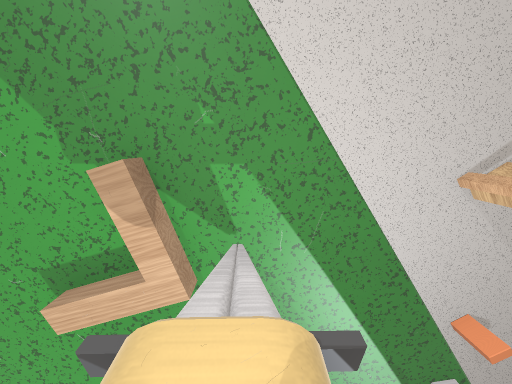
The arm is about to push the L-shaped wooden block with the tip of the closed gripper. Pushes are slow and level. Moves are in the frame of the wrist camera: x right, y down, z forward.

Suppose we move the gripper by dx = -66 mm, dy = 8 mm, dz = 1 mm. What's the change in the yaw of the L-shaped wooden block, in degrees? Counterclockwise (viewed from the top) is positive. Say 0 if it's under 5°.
0
